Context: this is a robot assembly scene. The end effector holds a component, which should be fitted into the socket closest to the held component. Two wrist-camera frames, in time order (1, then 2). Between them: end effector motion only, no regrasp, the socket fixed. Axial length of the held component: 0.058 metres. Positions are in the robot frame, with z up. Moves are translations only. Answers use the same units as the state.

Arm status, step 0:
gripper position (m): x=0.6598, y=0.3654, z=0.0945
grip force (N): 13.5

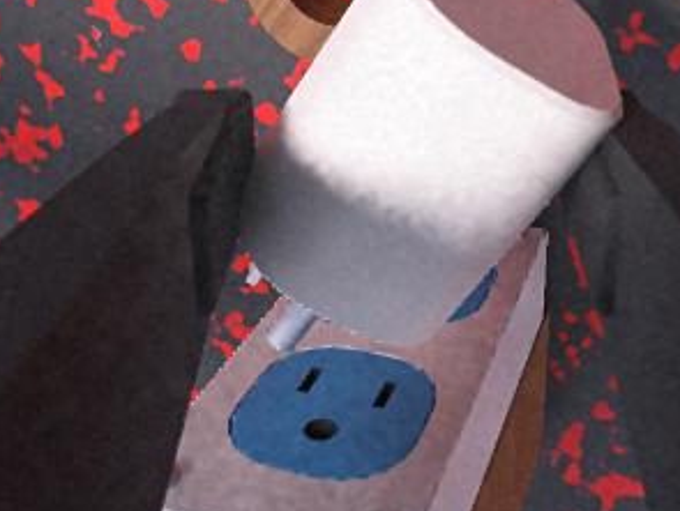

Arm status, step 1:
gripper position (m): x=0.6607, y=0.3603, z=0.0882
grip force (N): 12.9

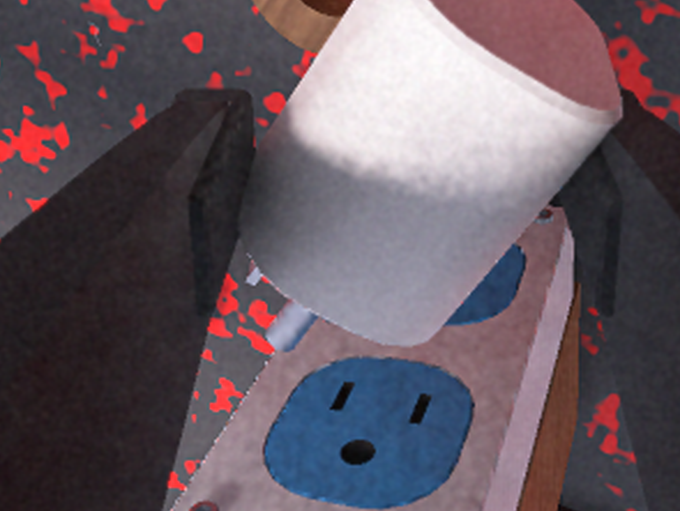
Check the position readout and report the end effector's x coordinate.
0.6607
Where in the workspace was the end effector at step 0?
x=0.6598, y=0.3654, z=0.0945
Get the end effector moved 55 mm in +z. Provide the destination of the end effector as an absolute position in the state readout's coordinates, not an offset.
x=0.6607, y=0.3603, z=0.1432
